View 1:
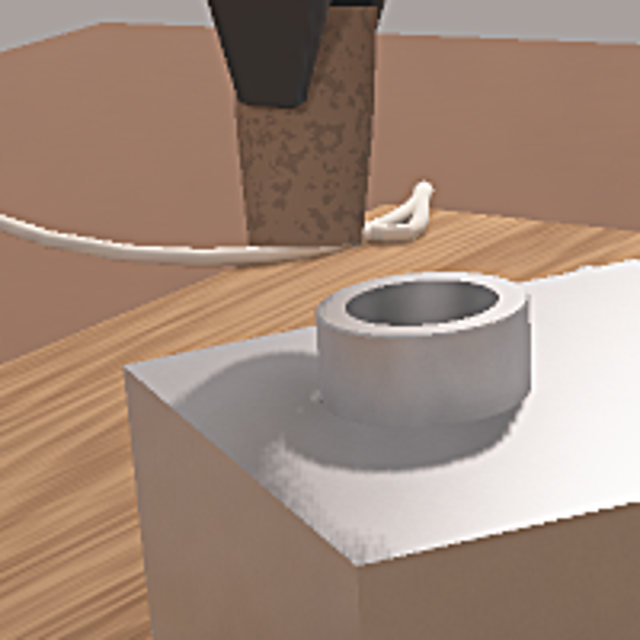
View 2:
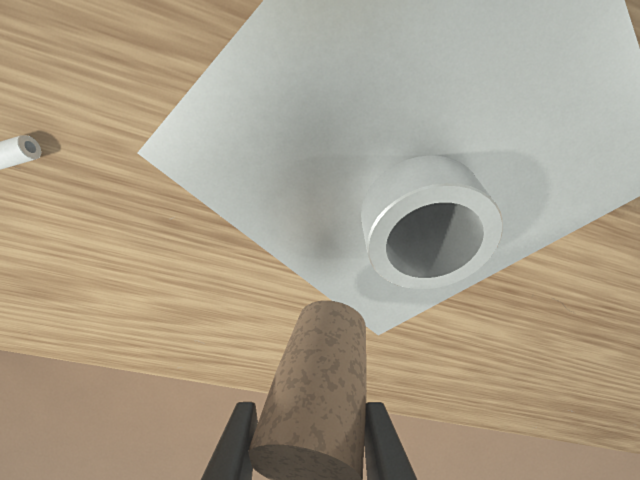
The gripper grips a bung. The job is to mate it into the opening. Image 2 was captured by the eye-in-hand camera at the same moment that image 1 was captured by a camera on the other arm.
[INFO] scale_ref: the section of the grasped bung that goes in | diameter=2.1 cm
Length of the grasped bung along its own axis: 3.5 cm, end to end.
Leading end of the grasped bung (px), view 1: [305, 242]
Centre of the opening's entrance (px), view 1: [421, 302]
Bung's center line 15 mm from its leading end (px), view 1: [304, 145]
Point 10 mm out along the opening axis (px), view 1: [418, 233]
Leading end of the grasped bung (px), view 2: [332, 323]
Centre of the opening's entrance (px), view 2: [434, 243]
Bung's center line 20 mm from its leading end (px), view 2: [318, 395]
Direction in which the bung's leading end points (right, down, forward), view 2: [0.18, -0.61, 0.77]
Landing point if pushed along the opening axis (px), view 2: [331, 317]
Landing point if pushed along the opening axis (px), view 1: [306, 254]
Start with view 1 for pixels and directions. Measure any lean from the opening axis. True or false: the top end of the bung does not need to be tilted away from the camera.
True
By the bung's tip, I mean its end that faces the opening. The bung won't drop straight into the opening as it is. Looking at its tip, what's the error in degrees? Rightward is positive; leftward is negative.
-3°
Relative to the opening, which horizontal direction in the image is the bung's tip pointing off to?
Left
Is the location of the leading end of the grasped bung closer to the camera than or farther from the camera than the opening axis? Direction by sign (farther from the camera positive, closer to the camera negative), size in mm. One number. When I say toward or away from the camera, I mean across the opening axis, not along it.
30
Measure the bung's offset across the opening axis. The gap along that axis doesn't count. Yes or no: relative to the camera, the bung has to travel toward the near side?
Yes
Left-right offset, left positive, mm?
17 mm
